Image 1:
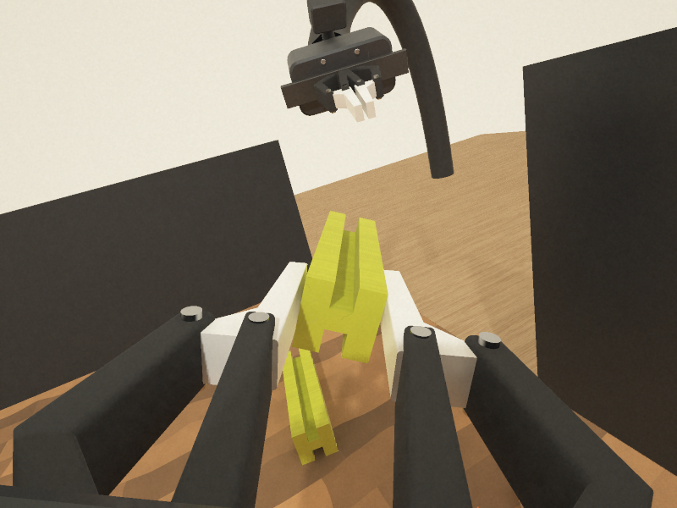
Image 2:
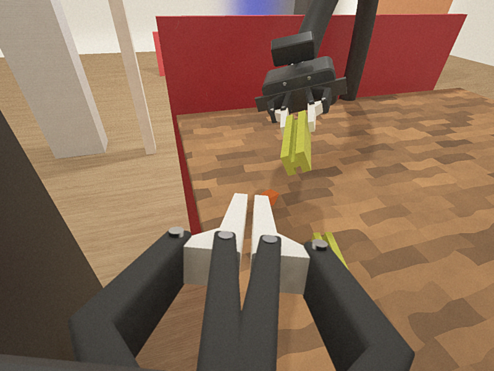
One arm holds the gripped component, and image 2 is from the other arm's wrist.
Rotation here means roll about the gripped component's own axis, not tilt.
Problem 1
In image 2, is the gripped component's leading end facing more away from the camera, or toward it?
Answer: toward
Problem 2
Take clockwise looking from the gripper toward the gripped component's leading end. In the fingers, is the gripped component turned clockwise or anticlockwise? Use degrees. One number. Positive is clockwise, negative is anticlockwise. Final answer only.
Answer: 8
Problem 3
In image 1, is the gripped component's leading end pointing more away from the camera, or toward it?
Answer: away
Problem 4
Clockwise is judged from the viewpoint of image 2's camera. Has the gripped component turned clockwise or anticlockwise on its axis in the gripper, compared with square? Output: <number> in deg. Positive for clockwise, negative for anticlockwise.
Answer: -8
